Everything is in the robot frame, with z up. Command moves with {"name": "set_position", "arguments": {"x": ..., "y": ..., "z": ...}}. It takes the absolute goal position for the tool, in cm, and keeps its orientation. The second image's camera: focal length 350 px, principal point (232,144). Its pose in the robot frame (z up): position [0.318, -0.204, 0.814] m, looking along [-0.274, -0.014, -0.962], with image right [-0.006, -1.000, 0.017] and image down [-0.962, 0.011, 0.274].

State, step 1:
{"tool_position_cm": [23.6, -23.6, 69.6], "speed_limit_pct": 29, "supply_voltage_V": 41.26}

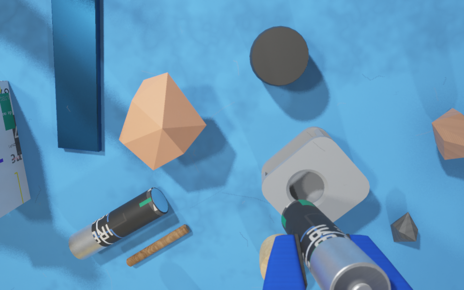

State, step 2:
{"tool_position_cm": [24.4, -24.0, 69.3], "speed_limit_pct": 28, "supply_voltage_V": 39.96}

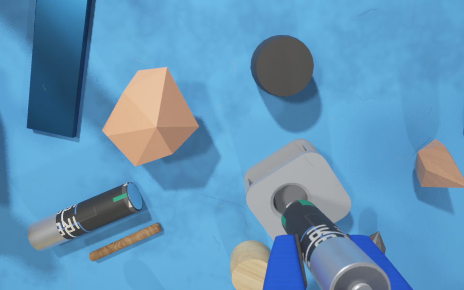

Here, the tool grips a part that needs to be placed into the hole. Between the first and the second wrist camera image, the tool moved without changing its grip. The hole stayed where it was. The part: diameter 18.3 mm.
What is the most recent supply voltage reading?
39.96 V
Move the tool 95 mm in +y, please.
{"name": "set_position", "arguments": {"x": 24.4, "y": -14.5, "z": 69.3}}
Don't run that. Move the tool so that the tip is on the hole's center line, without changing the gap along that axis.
{"name": "set_position", "arguments": {"x": 24.2, "y": -24.0, "z": 69.3}}
